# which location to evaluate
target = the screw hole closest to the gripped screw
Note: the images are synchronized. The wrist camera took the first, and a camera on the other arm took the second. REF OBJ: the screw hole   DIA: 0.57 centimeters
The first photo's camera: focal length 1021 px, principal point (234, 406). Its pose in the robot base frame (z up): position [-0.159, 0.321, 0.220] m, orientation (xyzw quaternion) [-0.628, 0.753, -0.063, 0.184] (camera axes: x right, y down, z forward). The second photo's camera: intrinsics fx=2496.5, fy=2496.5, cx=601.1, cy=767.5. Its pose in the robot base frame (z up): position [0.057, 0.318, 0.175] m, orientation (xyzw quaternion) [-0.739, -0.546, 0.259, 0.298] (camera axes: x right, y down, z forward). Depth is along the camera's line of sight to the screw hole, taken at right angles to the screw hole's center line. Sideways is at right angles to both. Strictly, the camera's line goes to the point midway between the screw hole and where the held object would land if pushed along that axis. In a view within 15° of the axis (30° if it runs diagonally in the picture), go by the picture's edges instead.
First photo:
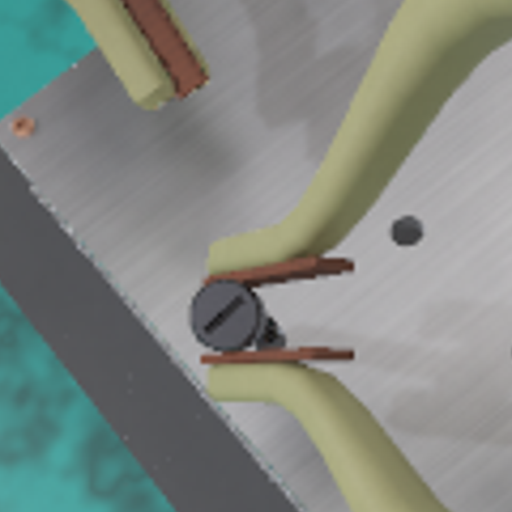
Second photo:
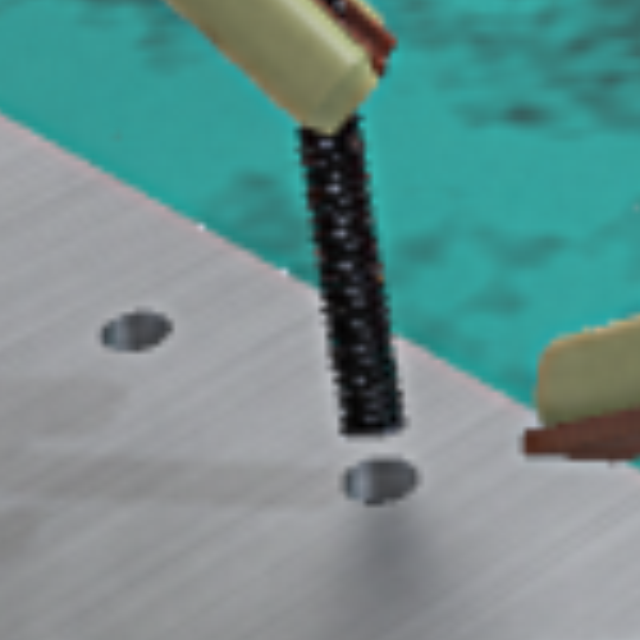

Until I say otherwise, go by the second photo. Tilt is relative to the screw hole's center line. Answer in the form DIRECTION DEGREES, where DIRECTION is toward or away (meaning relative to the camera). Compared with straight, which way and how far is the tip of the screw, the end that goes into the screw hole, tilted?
toward 20
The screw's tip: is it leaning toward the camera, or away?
toward
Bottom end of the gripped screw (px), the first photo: (265, 330)
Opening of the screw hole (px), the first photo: (269, 340)
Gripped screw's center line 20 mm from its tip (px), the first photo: (244, 322)
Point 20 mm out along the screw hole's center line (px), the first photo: (247, 288)
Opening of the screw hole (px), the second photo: (380, 480)
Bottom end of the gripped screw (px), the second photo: (373, 430)
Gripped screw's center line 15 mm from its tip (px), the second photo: (342, 221)
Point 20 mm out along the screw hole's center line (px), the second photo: (344, 241)
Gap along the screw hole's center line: 4.3 mm
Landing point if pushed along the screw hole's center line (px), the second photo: (380, 479)
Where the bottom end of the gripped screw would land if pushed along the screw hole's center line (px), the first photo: (269, 341)
